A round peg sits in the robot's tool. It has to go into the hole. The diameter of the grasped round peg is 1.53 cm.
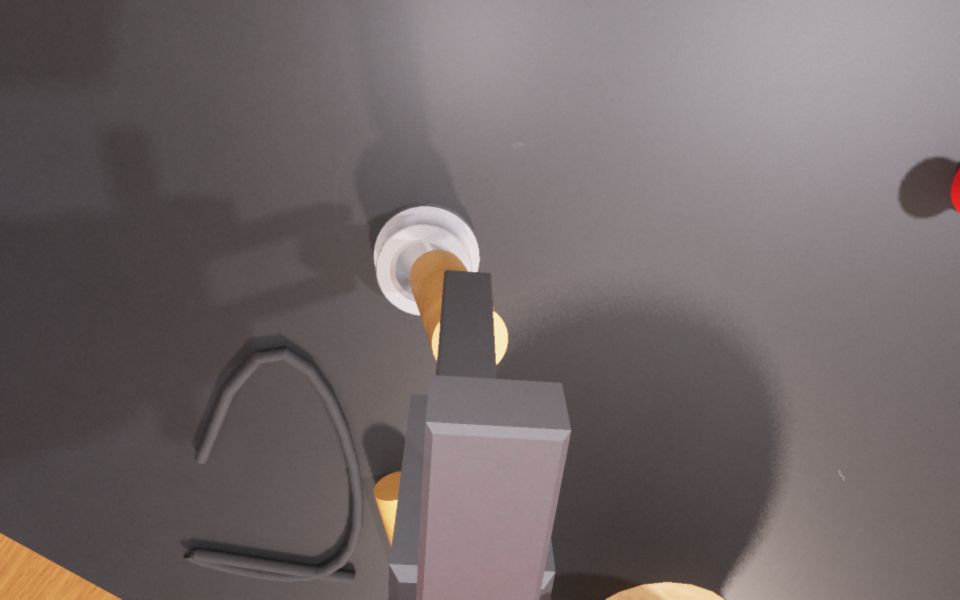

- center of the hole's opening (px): [424, 272]
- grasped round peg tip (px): [437, 277]
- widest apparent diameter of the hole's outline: 60 px
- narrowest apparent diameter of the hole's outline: 55 px
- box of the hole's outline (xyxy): [394, 243, 453, 299]
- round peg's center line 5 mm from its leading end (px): [440, 283]
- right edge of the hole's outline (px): [453, 276]
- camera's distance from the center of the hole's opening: 18.6 cm
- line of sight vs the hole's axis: 20.3 degrees
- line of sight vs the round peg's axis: 17.6 degrees
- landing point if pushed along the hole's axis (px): [439, 265]
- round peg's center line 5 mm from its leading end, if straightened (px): [437, 284]
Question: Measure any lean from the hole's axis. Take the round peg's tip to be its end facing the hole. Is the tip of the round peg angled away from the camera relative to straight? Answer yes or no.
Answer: yes
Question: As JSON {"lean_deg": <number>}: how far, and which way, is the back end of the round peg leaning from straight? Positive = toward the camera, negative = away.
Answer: {"lean_deg": 6.2}
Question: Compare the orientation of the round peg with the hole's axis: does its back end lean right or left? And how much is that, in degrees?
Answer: right, 9.5 degrees
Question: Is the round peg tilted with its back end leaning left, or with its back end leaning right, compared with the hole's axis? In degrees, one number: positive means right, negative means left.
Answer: +9.5
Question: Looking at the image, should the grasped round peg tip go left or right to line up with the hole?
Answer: left
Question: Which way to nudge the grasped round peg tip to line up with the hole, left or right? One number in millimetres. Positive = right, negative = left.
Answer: -3.9
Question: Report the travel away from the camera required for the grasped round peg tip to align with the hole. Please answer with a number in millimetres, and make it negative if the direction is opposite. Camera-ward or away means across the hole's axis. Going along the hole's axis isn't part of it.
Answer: +2.7
